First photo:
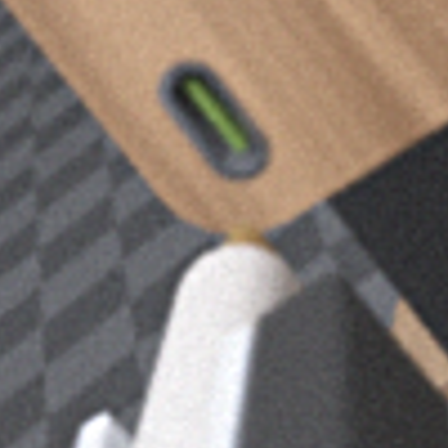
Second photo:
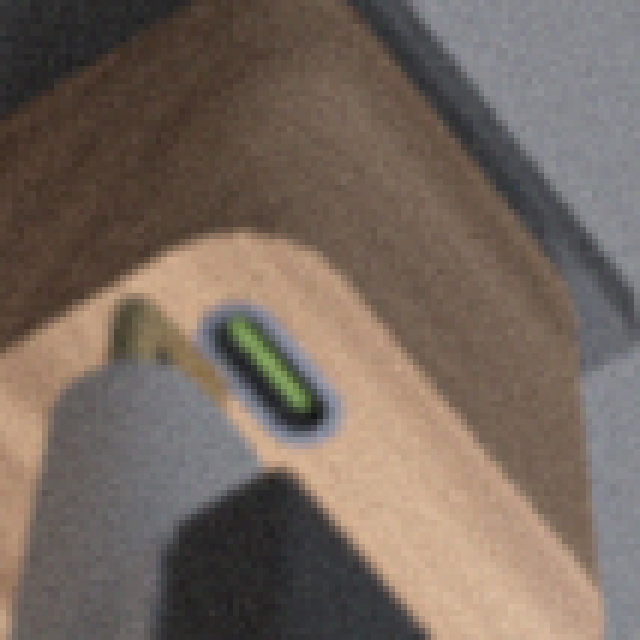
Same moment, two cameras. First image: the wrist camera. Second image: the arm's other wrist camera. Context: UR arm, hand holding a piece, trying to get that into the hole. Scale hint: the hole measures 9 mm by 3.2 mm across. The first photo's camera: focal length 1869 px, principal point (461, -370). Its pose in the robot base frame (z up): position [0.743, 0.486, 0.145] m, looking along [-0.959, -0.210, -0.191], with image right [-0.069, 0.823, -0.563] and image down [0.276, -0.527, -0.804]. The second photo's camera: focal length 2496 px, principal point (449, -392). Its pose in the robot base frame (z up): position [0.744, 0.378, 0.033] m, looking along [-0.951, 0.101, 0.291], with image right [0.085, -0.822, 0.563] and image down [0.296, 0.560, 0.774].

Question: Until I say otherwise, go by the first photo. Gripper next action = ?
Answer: Swing the piece's tail end 4 degrees away from the camera, pivoting on its leading end. Shift the piece 6.0 mm left and 6.3 mm towards the camera. Then guide it straight in.
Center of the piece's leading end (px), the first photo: (269, 269)
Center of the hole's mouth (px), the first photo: (214, 121)
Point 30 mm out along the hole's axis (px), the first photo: (150, 374)
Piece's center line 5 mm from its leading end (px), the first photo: (262, 306)
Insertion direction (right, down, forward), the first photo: [-0.01, -0.23, 0.97]
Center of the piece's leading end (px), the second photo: (171, 347)
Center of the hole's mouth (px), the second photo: (270, 374)
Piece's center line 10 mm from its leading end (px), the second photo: (153, 489)
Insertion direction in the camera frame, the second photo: [-0.01, -0.35, 0.94]
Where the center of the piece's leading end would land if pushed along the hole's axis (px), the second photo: (183, 262)
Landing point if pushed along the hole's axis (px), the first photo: (278, 212)
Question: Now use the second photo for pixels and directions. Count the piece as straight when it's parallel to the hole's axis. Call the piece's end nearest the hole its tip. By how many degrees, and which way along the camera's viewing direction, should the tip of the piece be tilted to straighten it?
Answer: 4° away from the camera
